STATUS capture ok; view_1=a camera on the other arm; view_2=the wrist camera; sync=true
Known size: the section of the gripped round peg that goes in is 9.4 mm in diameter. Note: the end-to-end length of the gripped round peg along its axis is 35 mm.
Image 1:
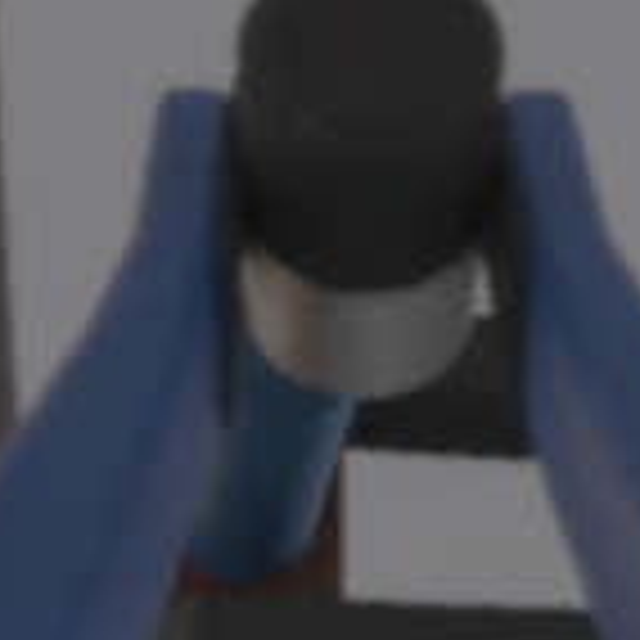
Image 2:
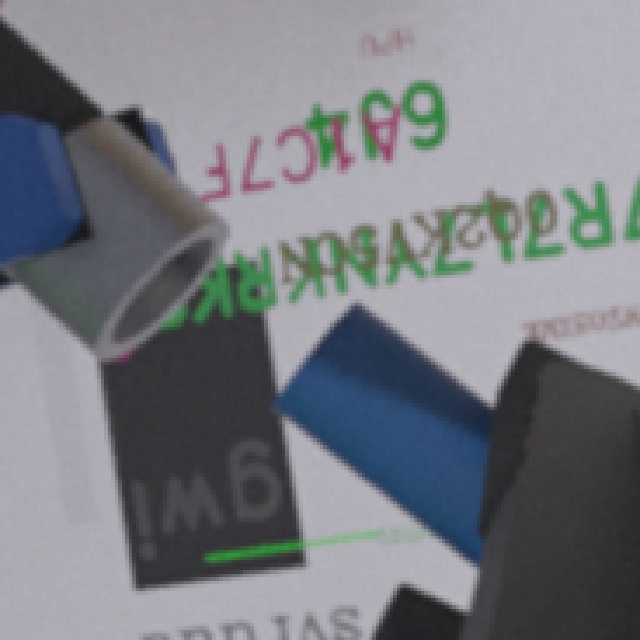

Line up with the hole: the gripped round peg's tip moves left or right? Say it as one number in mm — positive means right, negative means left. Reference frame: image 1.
4.1
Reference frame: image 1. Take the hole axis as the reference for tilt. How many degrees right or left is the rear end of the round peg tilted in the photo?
7° left.
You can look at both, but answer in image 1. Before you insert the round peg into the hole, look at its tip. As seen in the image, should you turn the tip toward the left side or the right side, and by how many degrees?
The left side, 7 degrees
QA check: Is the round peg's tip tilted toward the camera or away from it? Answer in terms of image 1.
The tip is tilted 2° toward the camera.
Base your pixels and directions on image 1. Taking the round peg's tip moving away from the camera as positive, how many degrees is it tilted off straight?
-2°
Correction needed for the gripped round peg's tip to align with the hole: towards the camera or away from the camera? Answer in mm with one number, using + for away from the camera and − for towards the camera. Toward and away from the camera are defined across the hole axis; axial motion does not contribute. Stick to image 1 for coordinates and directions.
-2.6
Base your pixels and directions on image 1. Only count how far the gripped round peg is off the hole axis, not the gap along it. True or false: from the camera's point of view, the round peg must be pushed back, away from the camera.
False
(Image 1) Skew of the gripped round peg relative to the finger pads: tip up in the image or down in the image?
Up
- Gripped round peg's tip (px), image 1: (290, 346)
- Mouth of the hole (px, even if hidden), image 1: (361, 297)
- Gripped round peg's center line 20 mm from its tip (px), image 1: (257, 478)
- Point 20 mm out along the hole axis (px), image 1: (354, 458)
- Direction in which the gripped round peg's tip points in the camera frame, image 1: [0.13, -0.60, -0.79]
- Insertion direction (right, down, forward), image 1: [0.01, -0.63, -0.77]
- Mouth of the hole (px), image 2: (163, 291)
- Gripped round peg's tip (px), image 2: (315, 354)
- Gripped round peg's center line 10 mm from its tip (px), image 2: (429, 444)
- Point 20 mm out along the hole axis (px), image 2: (377, 488)
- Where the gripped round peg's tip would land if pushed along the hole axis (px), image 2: (210, 257)
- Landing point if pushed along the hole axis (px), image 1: (288, 257)
